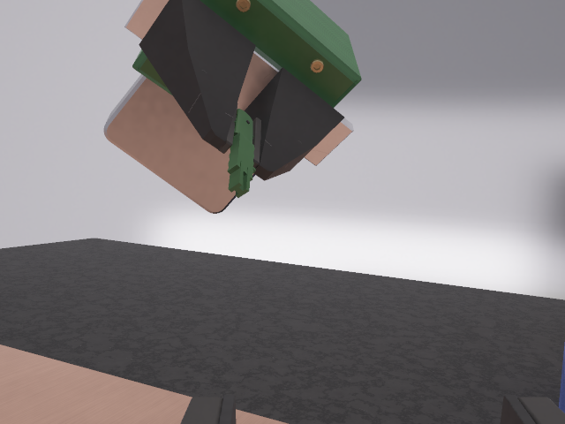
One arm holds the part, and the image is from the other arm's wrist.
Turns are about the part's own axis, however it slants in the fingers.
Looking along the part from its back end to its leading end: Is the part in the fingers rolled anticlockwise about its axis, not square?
yes

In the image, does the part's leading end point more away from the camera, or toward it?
toward
